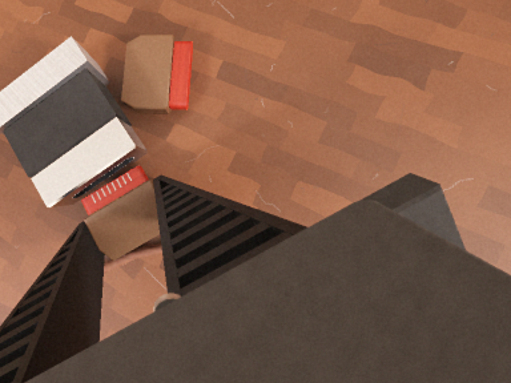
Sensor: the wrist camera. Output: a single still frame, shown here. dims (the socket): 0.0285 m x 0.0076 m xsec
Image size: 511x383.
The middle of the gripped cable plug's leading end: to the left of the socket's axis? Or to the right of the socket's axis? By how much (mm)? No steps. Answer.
Right, 1.6 mm

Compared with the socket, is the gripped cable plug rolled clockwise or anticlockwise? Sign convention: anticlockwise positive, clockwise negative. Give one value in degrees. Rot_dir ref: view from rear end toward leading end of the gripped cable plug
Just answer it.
-2.2

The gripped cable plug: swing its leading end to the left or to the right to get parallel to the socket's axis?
Left

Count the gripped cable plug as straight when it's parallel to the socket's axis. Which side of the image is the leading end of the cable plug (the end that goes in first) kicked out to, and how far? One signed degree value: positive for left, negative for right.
-2.9°

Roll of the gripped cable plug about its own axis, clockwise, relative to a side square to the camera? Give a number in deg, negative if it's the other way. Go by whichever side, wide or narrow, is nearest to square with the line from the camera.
-13.5

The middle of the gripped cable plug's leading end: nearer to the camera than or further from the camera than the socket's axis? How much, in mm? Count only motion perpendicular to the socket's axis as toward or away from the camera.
Unclear from this view: somewhere between 6.0 mm nearer and 5.0 mm further. A closer look or another angle would help.
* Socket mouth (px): [103, 178]
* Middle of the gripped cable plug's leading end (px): [111, 183]
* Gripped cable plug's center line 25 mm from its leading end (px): [141, 239]
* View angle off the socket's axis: 77.8 degrees
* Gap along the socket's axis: 3.0 mm
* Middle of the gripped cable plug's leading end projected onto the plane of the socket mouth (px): [107, 177]
